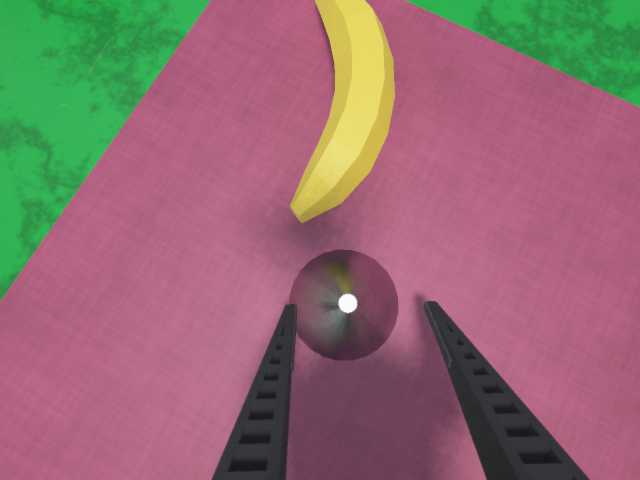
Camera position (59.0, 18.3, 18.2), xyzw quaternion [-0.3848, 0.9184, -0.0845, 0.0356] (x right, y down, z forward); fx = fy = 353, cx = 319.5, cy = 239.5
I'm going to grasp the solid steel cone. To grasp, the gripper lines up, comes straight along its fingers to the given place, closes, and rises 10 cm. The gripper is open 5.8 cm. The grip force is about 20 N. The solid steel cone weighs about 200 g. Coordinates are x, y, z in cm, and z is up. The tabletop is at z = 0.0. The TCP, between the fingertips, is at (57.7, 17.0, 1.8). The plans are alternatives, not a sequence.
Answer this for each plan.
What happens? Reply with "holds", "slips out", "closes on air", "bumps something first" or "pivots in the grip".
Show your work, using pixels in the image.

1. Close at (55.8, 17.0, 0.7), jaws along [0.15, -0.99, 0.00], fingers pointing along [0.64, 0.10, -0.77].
Open fingertips: (351, 385) and (420, 285)
Their height above the table: 0.7 cm
Way in: clear.
Between the pads: nothing. They close 0.2 cm short of it.
Answer: closes on air

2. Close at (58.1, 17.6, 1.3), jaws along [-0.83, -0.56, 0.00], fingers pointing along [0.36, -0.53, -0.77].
Open fingertips: (284, 296) and (405, 320)
Their height above the table: 1.3 cm
Way in: clear.
The fingers overlap it by 1.1 cm from their tips.
They meet a corner or a slope.
That's too steep for friction to hold.
Answer: slips out
